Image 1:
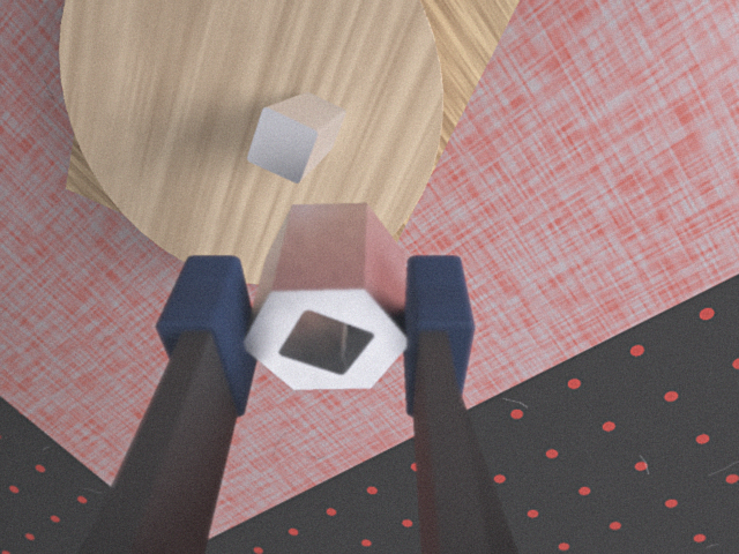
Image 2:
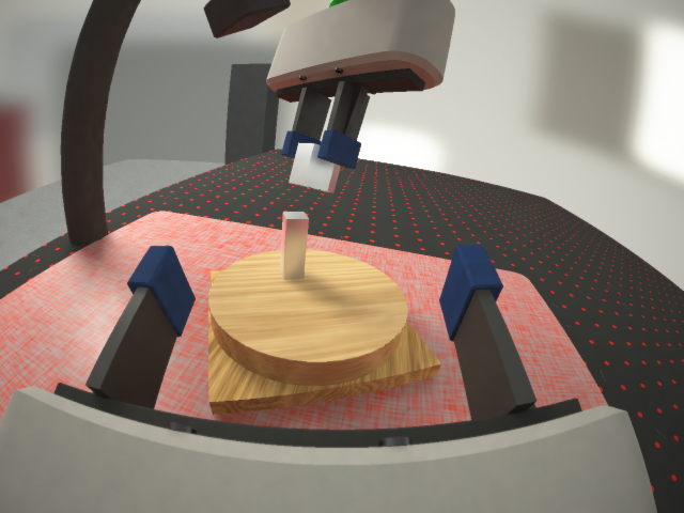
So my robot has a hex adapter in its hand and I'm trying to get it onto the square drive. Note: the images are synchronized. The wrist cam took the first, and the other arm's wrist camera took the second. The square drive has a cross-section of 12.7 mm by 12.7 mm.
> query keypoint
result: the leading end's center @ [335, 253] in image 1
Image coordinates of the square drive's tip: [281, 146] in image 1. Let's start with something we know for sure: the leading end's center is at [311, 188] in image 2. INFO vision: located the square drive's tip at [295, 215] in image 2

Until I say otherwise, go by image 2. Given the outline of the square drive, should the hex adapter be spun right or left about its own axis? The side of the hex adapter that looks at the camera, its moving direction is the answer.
Right

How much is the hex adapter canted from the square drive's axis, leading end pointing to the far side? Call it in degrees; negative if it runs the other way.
-14

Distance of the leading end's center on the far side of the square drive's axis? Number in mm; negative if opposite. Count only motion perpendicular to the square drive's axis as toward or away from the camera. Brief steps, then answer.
Image 2: leading end at [311, 188], square drive at [295, 215]
Image 1: leading end at [335, 253], square drive at [281, 146]
Let g be the gap along the axis, d the offset away from image 2's camera, and s the offset to the right in image 2
s ≈ 7.9 mm
In image 2 it looks 17.4 mm out along the axis: 0.95 g + 0.31 d - 0.01 s = 17.4
In image 1 it looks 23.9 mm across the axis (down is positive): 0.94 d + 0.34 s = 23.9
Solving: g = 11.0 mm, d = 22.6 mm
Answer: +22.6

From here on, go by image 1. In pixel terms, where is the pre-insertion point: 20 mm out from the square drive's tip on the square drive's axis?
[251, 167]

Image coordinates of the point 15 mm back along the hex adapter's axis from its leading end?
[330, 303]

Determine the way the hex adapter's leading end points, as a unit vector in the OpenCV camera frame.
[0.00, -0.65, 0.76]

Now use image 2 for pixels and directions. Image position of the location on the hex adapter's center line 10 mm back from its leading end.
[315, 172]

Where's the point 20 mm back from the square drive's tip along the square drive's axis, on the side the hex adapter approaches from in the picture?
[298, 180]

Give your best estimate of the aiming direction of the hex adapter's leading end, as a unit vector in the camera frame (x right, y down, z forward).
[-0.24, 0.96, 0.17]

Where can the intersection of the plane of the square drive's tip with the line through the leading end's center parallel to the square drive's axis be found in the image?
[309, 205]

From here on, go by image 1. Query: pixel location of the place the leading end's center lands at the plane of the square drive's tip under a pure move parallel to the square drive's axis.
[343, 235]
